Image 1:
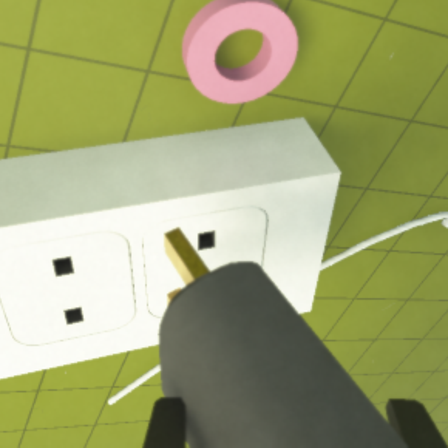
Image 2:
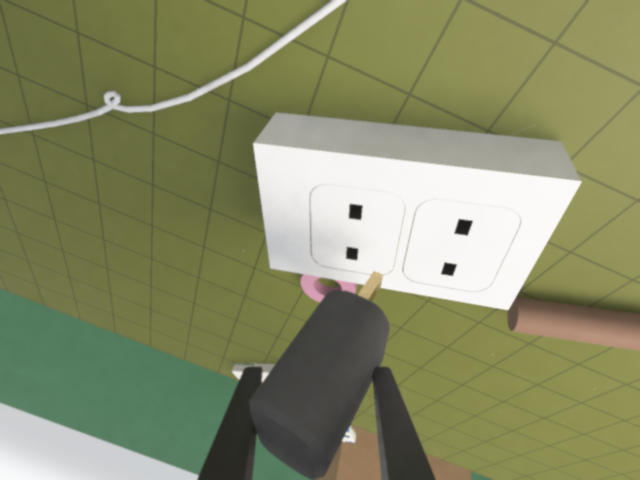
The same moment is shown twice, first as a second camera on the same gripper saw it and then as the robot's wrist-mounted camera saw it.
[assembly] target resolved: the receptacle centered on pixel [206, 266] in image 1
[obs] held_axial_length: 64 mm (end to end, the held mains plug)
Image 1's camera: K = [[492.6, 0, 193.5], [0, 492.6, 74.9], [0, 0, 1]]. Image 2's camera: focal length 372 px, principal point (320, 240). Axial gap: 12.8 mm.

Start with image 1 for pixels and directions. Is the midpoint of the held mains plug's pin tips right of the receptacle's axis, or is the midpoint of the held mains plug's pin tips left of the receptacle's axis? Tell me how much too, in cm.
Left, 0.88 cm

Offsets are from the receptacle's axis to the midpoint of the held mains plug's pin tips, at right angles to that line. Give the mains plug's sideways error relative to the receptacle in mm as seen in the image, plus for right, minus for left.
-8.8 mm

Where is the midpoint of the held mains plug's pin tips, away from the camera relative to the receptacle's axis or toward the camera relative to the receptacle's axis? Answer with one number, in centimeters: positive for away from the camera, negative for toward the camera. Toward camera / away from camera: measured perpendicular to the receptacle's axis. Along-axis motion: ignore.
-2.08

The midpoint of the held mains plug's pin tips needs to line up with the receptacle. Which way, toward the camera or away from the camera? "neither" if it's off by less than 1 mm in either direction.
Away

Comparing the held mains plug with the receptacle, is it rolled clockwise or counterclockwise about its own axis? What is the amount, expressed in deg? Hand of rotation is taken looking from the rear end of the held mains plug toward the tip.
0.0°

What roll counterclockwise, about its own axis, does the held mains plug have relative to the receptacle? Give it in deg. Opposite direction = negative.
0.0
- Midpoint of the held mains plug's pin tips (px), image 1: (171, 268)
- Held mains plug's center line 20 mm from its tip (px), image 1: (216, 338)
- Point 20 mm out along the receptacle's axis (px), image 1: (224, 331)
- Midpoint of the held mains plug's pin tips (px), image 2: (375, 295)
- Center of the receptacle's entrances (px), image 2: (353, 233)
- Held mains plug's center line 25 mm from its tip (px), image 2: (346, 343)
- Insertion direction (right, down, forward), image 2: [0.23, -0.67, 0.71]
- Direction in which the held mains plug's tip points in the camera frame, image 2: [0.51, -0.60, 0.62]
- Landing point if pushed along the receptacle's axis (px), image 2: (379, 272)
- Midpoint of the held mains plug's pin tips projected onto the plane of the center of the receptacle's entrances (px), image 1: (163, 227)

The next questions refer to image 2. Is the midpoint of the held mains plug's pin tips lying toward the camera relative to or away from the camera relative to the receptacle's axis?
Away
